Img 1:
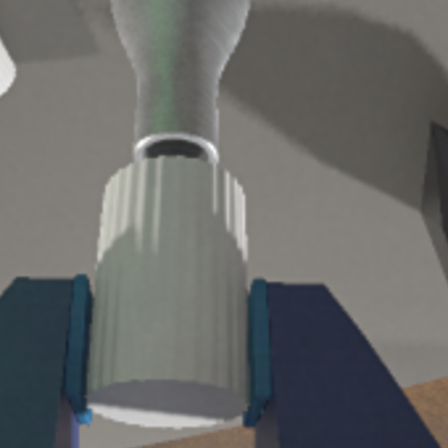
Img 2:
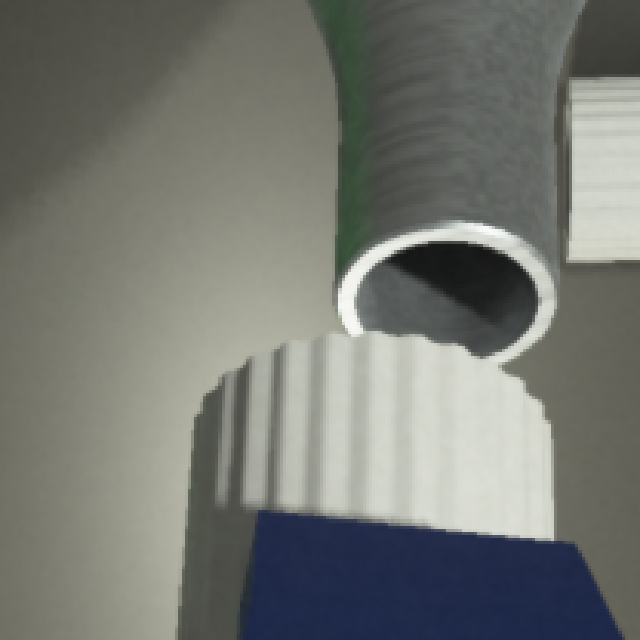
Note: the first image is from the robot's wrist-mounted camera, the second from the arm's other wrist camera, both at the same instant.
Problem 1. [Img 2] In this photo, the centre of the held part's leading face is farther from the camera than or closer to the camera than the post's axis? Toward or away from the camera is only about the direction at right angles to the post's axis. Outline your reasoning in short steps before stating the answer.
Img 2: leading end at (372, 446), post at (446, 305)
Img 1: leading end at (174, 199), post at (175, 160)
Let g be the gap along the axis, d the offset away from img 2's camera, and s the offset to the right in img 2
s ≈ -3.9 mm
In img 2 it looks 7.1 mm out along the axis: 0.77 g + 0.64 d + 0.02 s = 7.1
In img 1 it looks 0.1 mm across the axis (right is positive): -0.98 d + 0.18 s = 0.1
Solving: g = 10.0 mm, d = -0.8 mm
=> closer
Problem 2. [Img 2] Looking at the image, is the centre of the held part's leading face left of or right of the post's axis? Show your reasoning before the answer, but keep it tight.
Leading end at (372, 446), post at (446, 305)
Gap along the axis ≈ 9.9 mm
Pushed straight on, it lands at (375, 295)
Its miss has a component of 71.4 px left
Scale that way ≈ 18.1 px/mm
Offset = 71.4 / 18.1 = 3.9 mm
=> left
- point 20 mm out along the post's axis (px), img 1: (171, 280)
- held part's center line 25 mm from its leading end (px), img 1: (167, 376)
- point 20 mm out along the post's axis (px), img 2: (447, 623)
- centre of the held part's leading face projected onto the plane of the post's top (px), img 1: (175, 143)
